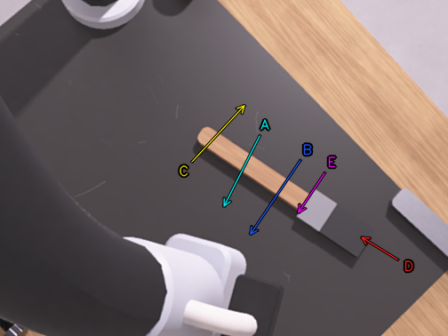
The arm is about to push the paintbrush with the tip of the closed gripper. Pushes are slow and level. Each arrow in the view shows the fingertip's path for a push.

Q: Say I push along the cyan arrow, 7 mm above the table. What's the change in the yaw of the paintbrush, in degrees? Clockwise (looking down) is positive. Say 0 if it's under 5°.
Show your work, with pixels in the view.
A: The push goes from [259, 135] to [224, 206].
In the view, it goes mostly down.
The center of mass is at [293, 195].
The push's line passes left of the center of mass.
Pushing down, left of the center of mass, turns it counterclockwise.
Answer: -34
